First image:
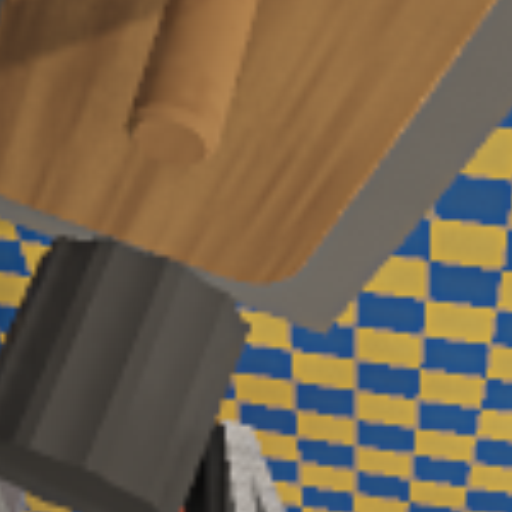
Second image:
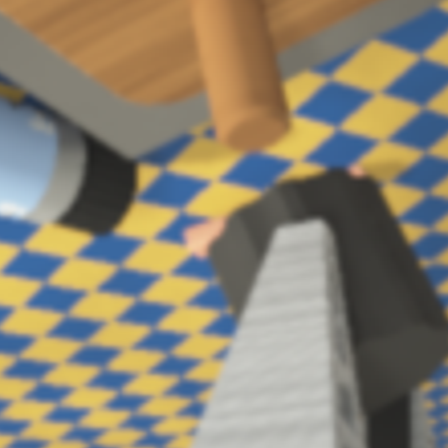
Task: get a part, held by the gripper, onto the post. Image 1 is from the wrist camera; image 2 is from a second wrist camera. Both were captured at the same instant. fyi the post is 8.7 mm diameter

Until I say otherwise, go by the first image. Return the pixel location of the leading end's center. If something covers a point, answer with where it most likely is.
(145, 292)

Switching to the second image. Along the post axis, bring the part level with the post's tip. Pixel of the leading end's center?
(268, 117)

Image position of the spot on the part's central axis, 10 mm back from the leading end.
(332, 305)

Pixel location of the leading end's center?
(294, 226)

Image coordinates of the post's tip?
(255, 135)

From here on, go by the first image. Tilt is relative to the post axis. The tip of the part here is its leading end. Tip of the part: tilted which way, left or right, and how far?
5.2° to the right

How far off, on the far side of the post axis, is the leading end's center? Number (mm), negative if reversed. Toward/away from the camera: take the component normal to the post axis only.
3.1

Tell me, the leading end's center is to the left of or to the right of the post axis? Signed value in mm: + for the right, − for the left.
1.8

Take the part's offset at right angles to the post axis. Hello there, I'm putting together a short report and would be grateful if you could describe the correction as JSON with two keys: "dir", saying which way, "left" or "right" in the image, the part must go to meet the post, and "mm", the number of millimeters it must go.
{"dir": "left", "mm": 1.8}

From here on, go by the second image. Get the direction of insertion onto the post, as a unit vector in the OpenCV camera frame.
[-0.22, -0.78, 0.59]

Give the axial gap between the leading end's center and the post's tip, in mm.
14.0 mm

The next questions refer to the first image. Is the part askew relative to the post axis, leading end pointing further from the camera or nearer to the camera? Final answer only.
Nearer

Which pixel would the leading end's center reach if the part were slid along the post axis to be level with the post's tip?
(182, 166)

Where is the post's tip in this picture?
(169, 142)

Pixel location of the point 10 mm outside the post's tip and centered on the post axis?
(142, 232)

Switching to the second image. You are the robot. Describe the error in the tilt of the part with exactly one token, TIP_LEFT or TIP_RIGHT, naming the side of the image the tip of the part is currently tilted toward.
TIP_LEFT
